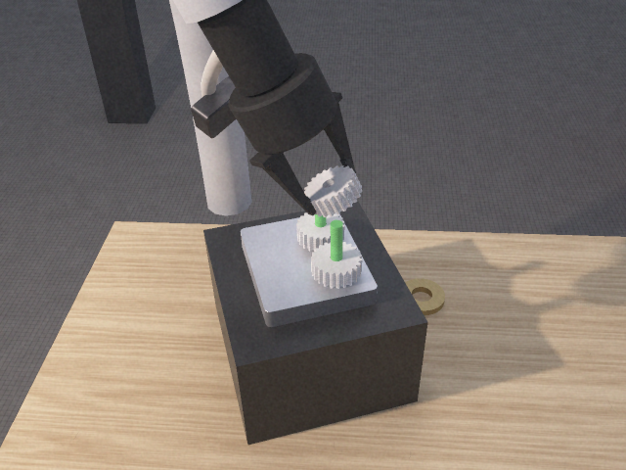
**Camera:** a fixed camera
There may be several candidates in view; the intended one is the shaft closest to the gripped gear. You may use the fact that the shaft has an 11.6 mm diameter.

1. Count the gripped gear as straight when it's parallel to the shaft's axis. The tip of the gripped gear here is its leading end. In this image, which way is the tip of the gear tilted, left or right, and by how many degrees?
Right, 24 degrees
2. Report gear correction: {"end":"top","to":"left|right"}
{"end":"top","to":"right"}
